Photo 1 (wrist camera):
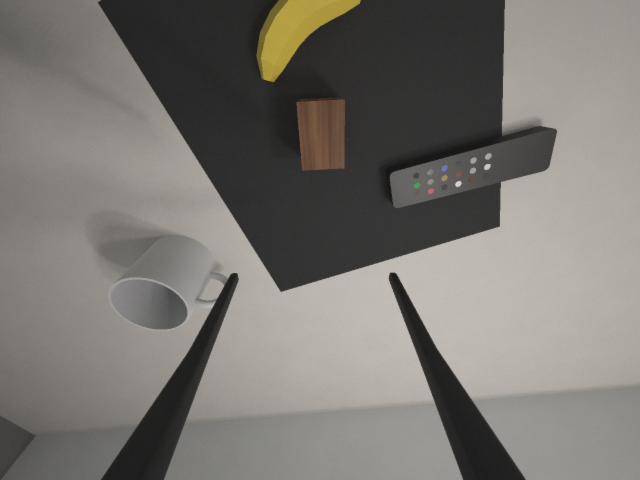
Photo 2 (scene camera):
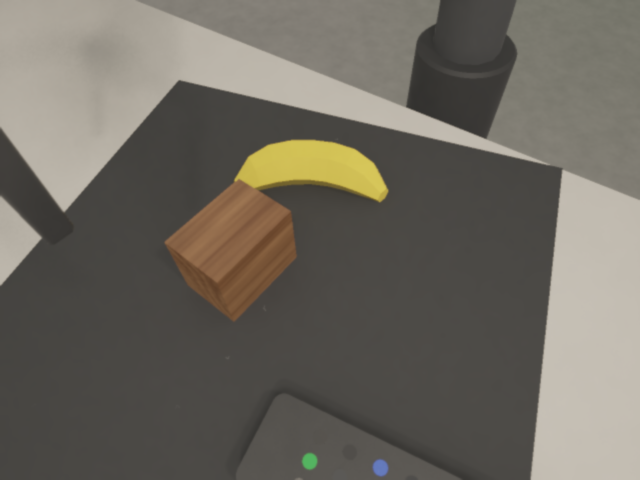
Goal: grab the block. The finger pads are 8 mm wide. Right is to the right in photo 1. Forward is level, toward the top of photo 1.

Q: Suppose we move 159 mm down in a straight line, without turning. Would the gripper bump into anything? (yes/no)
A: no
